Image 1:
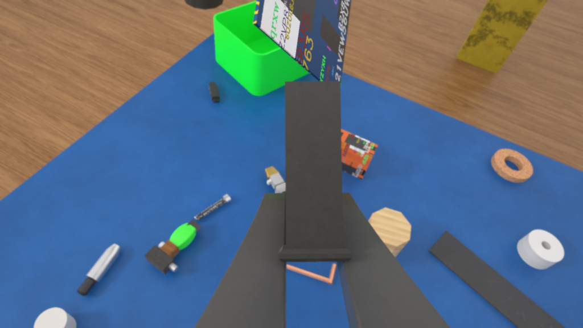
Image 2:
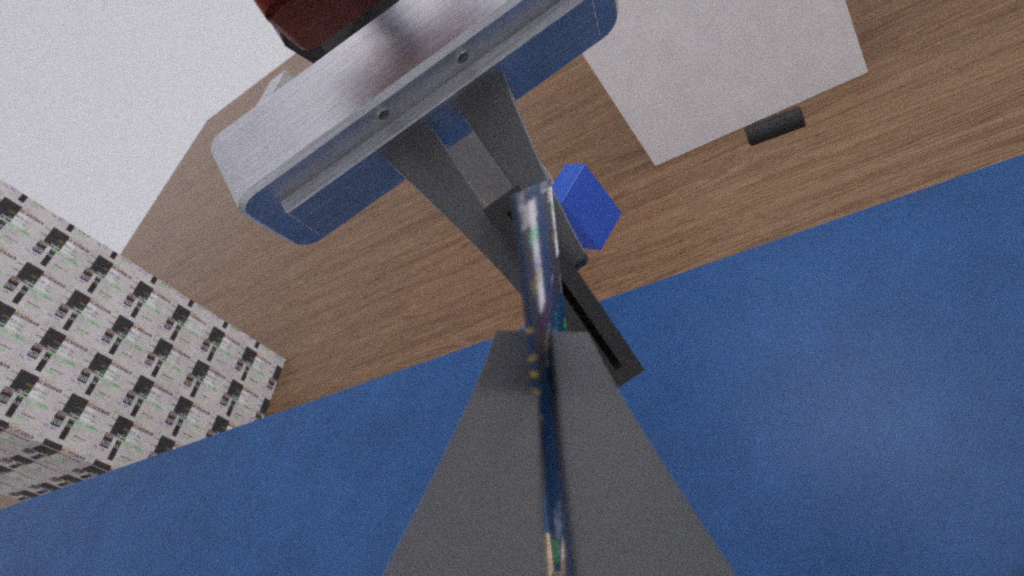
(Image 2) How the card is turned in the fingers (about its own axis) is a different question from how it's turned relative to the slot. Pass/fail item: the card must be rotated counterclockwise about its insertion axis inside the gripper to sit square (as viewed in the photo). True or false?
False

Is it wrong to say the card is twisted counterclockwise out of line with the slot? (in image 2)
Yes

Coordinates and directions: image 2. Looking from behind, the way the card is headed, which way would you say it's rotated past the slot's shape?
Clockwise.

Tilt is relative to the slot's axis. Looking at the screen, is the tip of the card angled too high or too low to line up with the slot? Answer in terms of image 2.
Too high

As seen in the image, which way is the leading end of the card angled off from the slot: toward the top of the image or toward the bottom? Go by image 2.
top

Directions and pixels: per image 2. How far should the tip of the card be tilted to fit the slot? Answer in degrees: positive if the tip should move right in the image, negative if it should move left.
-6°

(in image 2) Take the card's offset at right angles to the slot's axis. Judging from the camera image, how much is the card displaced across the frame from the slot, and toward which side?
2.5 mm toward the left

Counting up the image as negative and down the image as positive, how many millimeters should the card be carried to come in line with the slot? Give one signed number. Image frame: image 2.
+3.9 mm

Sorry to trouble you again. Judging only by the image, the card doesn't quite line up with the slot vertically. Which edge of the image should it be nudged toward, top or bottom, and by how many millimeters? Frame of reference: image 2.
Bottom, 3.9 mm
